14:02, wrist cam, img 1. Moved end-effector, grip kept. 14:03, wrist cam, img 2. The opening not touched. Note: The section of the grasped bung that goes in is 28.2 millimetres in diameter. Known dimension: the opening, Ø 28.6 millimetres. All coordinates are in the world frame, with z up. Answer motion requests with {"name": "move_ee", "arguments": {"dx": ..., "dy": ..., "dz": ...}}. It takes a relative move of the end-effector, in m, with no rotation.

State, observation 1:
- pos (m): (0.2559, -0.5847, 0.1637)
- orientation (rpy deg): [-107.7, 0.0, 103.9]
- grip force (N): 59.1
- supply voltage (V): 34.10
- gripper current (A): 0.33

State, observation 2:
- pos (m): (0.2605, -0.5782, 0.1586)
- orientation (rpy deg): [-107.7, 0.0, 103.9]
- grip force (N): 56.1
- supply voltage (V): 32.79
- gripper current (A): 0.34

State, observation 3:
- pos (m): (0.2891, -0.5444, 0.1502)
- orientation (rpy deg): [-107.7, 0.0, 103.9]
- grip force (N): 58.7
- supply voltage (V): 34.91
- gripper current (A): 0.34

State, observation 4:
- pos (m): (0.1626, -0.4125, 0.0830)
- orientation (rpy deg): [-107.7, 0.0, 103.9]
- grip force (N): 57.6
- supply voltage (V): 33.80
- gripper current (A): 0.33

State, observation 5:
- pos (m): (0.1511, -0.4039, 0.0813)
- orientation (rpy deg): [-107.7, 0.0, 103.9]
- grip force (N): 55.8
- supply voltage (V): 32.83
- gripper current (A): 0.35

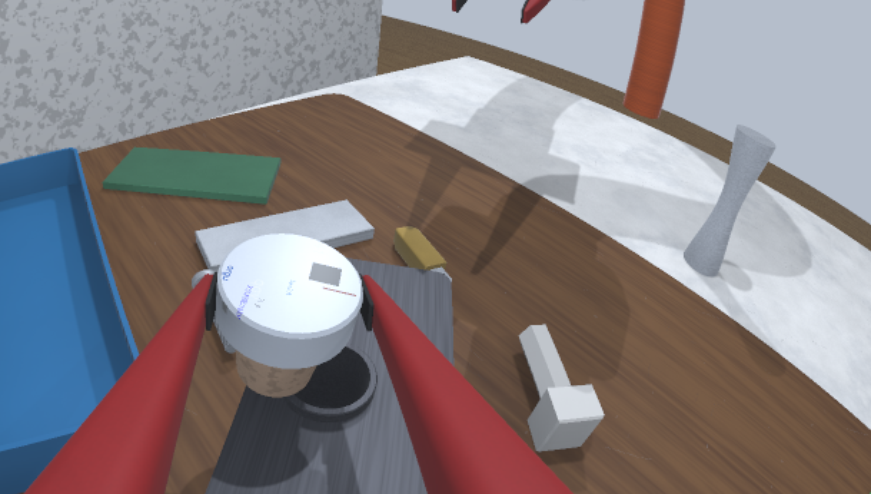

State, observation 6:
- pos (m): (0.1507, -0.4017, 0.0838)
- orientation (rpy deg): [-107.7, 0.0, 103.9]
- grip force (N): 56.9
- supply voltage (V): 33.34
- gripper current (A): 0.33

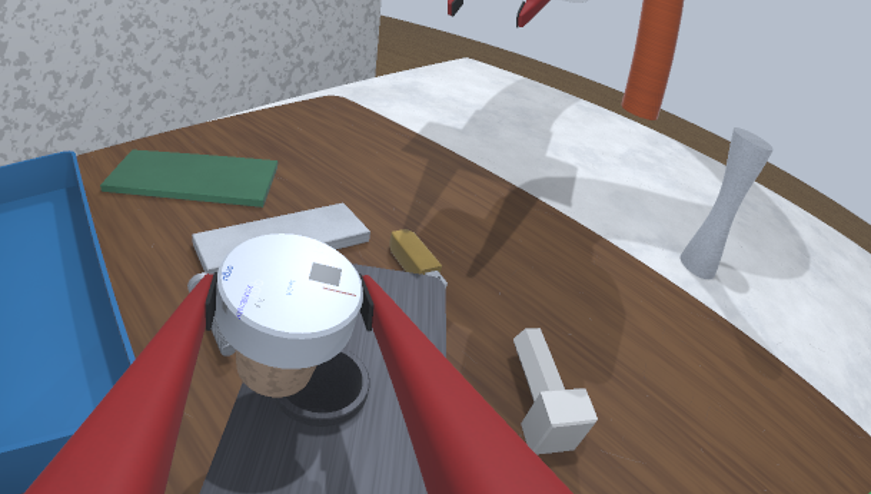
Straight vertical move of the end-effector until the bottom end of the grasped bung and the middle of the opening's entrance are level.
{"name": "move_ee", "arguments": {"dx": 0.0000, "dy": 0.0000, "dz": -0.0086}}
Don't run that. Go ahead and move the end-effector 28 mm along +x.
{"name": "move_ee", "arguments": {"dx": 0.0280, "dy": 0.0000, "dz": 0.0000}}
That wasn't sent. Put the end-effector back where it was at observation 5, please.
{"name": "move_ee", "arguments": {"dx": 0.0004, "dy": -0.0022, "dz": -0.0025}}
